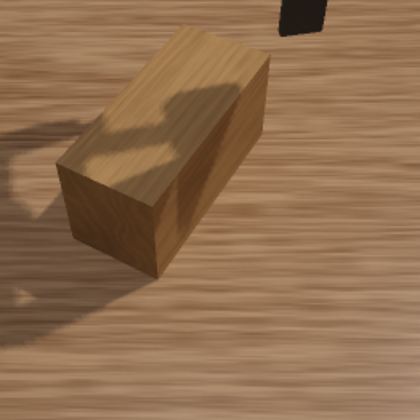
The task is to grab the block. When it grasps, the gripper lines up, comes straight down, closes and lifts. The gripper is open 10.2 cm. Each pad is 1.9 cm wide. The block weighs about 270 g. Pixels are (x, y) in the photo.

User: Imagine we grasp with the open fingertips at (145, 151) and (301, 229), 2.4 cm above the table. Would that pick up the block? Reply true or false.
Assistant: false
